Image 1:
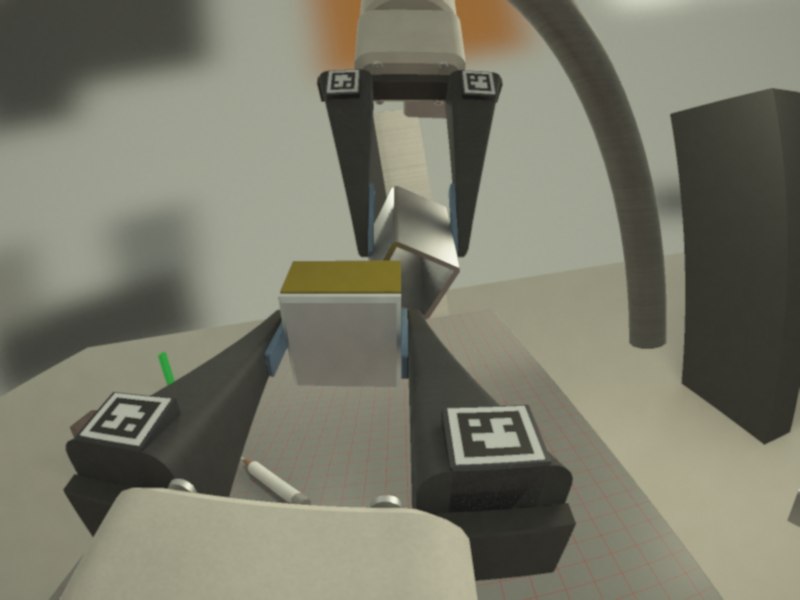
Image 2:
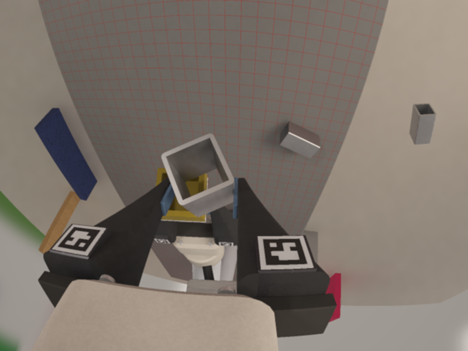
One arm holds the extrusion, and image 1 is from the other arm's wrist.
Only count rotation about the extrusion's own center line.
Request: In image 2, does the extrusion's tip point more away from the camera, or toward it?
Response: away
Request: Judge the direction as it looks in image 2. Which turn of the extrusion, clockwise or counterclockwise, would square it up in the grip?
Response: clockwise
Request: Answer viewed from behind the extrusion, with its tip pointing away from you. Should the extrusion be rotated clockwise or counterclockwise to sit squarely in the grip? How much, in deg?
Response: 25 deg clockwise
